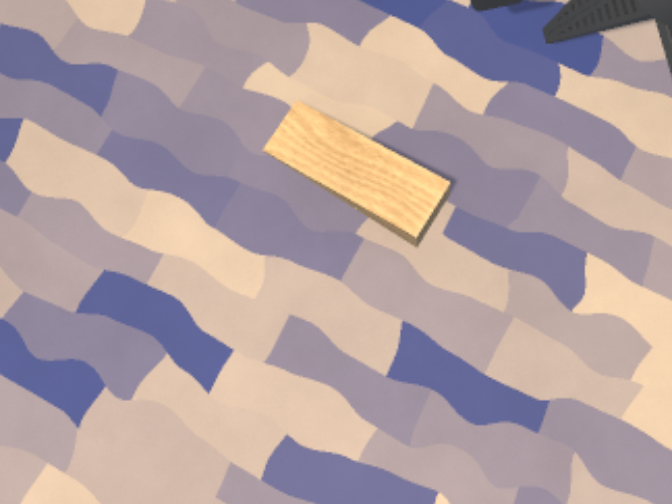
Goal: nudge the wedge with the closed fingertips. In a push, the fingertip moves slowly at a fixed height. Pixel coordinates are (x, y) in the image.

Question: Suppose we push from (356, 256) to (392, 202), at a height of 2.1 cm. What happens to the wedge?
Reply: It slides, and turns counterclockwise by about 20° (seen from above).
